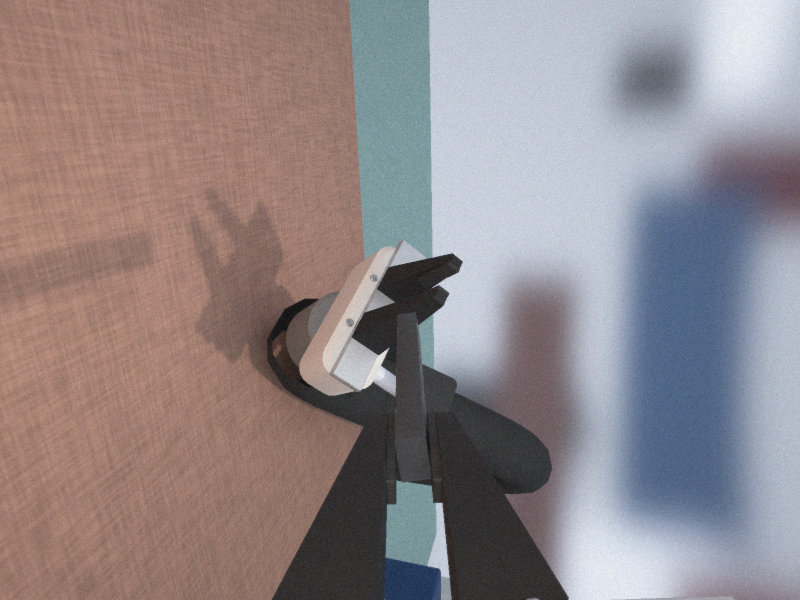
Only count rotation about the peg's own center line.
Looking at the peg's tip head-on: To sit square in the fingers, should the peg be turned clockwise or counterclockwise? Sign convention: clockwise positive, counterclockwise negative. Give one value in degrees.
-6
